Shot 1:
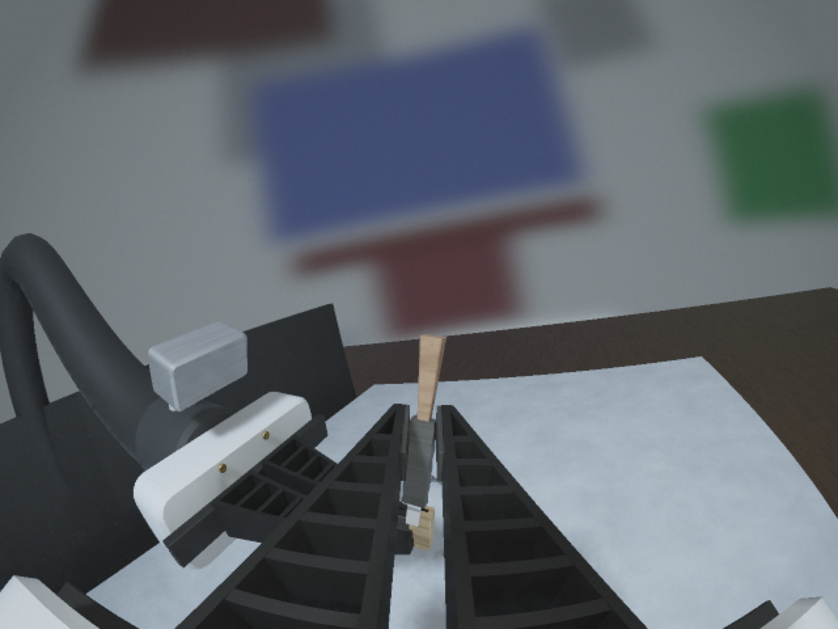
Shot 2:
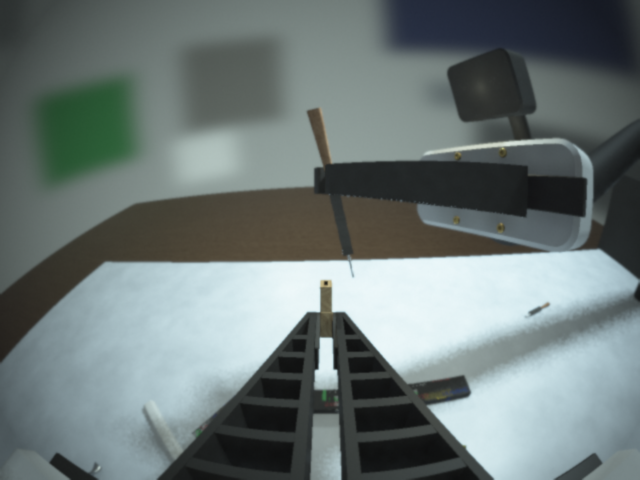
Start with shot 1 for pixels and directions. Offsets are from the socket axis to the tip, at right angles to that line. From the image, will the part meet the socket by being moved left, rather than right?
No
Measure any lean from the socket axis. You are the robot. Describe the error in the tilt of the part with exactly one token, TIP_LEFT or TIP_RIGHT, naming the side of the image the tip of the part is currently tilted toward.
TIP_LEFT
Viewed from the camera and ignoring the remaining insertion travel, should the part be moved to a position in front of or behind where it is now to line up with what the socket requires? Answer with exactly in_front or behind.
behind
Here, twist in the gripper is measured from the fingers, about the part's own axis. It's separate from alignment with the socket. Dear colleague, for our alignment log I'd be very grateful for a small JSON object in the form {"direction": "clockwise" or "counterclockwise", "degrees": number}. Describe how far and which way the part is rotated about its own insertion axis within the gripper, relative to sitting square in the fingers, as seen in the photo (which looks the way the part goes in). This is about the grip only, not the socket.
{"direction": "clockwise", "degrees": 19}
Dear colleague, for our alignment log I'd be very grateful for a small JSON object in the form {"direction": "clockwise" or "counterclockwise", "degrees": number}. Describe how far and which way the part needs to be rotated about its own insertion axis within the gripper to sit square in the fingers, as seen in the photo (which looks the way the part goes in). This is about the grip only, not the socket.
{"direction": "counterclockwise", "degrees": 19}
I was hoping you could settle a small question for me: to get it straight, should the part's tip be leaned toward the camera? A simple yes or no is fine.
No
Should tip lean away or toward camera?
away
